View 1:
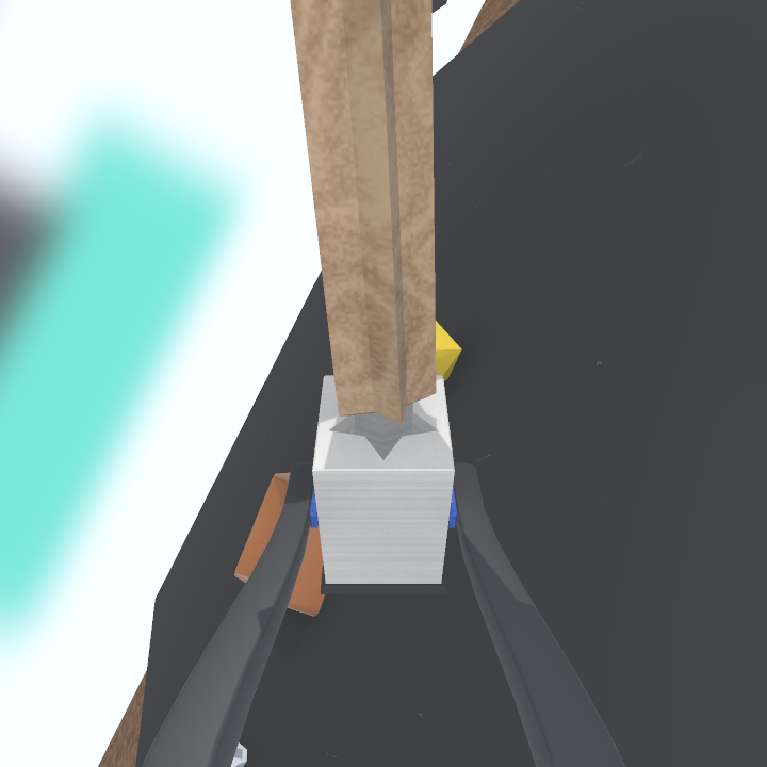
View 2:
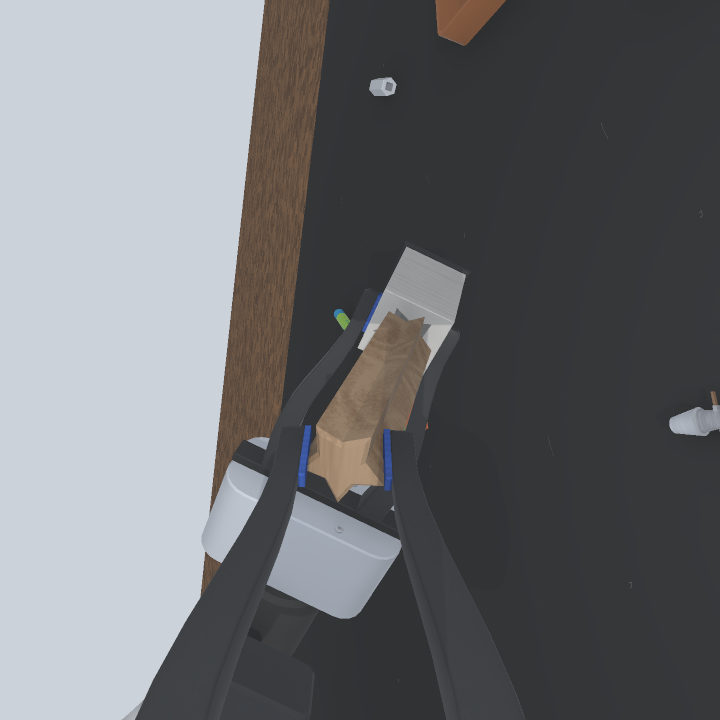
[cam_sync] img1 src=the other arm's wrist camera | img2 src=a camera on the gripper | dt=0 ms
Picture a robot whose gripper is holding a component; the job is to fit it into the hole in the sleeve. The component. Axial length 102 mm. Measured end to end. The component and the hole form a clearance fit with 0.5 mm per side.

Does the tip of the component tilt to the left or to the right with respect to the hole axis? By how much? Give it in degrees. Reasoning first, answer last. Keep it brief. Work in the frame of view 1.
Tip at [383, 399]
50 mm back along its center line: [369, 199]
If it were straight, that would be at [383, 212]
The difference has a component of 13.9 px to the left
At about 4.91 px/mm, that's 13.9 / 4.91 = 2.8 mm
Its tail end leans asin(2.8 / 50) = 3° that way, so its tip points to the right
Final answer: Right, 3°

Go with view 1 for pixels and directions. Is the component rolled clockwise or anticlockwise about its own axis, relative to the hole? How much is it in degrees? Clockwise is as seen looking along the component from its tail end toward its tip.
Anticlockwise, 19°

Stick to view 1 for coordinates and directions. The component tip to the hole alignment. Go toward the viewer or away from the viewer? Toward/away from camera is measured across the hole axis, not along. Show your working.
View 1: tip at [383, 399], hole at [383, 418]
View 2: tip at [404, 336], hole at [403, 336]
Let g be the gap along the axis, d the offset away from view 1's camera, and s the offset to the right in view 1
s ≈ 0.0 mm
In view 1 it looks 4.6 mm out along the axis: 0.72 g + 0.69 d = 4.6
In view 2 it looks -0.1 mm out along the axis: 0.54 g - 0.84 d + 0.09 s = -0.1
Solving: g = 3.9 mm, d = 2.6 mm
Final answer: Toward

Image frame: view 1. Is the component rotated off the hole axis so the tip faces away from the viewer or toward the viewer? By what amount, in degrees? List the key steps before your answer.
Tip at [383, 399]
50 mm back along its center line: [369, 199]
If it were straight, that would be at [383, 212]
The difference has a component of 16.3 px away from the viewer
At about 2.05 px/mm, that's 16.3 / 2.05 = 8.0 mm
Its tail end leans asin(8.0 / 50) = 9° that way, so its tip points toward the viewer
Final answer: Toward, 9°
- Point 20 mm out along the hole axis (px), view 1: [383, 356]
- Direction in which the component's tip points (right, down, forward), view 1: [0.06, 0.85, 0.52]
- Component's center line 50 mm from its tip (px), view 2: [379, 385]
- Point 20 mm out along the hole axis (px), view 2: [394, 360]
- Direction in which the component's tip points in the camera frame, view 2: [0.25, -0.39, 0.88]
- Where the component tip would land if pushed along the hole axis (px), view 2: [406, 331]
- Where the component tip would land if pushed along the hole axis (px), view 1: [383, 411]
